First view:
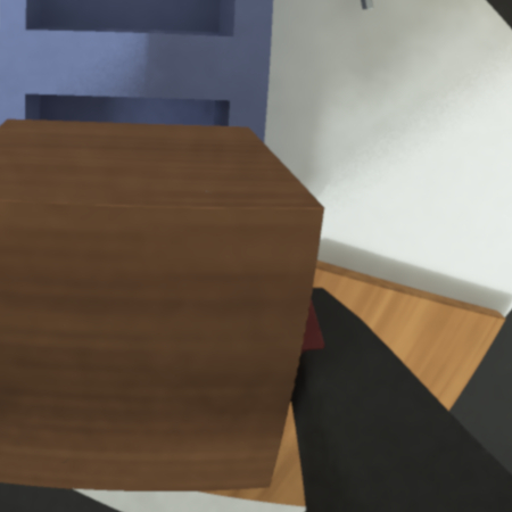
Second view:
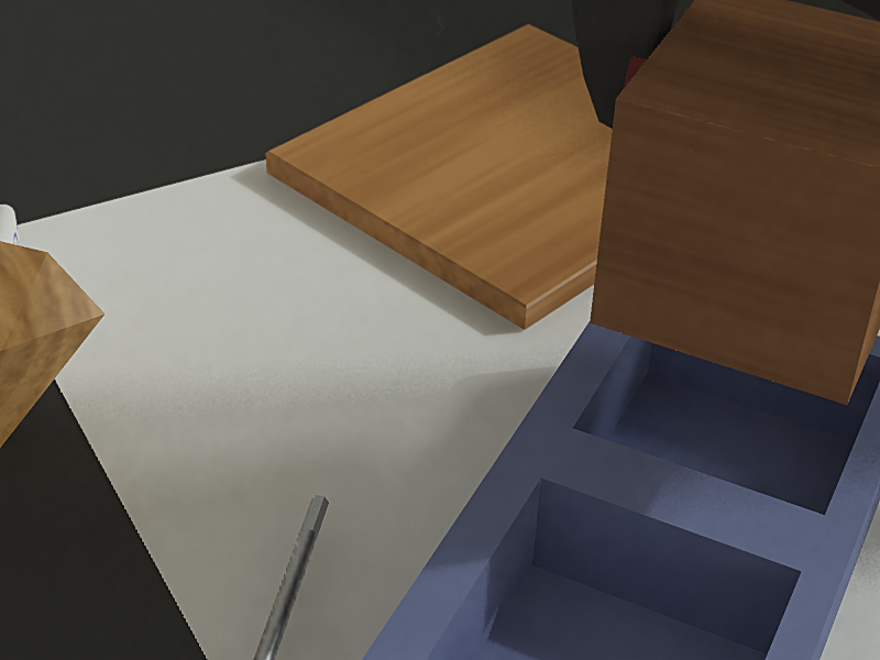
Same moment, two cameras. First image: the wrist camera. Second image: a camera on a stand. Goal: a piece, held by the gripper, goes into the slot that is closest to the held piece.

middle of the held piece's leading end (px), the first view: x=124, y=236
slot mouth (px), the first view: x=124, y=195
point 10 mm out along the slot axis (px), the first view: x=123, y=209
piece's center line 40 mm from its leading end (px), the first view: x=120, y=338
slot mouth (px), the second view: x=735, y=393
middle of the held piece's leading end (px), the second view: x=754, y=291
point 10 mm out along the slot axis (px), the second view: x=742, y=355
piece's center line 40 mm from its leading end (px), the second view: x=789, y=114
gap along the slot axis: 26.3 mm
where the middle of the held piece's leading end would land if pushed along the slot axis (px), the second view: x=734, y=391
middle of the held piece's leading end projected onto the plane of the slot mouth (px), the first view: x=125, y=196
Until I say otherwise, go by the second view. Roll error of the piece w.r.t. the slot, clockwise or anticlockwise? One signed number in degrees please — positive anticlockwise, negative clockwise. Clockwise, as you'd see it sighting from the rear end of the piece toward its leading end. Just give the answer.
0.0
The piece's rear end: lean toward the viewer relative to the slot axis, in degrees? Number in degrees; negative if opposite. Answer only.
0.1
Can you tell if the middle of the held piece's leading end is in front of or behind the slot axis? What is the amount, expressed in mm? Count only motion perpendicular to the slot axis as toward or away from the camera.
behind, 0.3 mm
